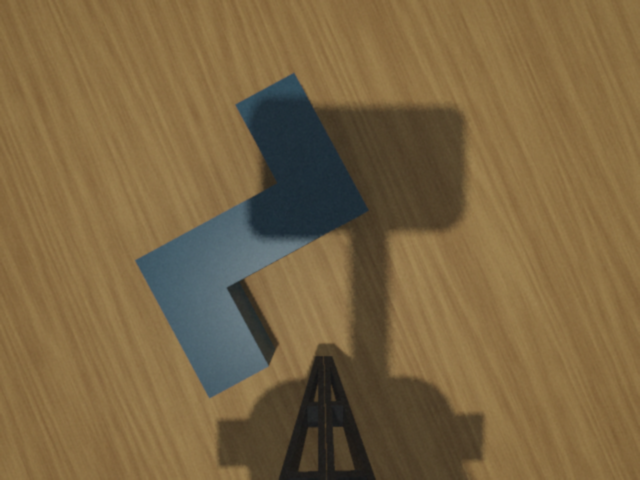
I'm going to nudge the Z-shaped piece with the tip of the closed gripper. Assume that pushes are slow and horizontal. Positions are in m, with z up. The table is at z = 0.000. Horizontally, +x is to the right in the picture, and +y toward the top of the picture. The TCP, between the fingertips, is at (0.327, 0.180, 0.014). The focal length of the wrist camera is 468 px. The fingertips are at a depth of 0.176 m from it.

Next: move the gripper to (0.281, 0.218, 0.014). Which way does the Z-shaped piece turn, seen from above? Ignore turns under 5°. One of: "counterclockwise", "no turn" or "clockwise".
clockwise

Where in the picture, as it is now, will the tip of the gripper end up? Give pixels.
(203, 261)
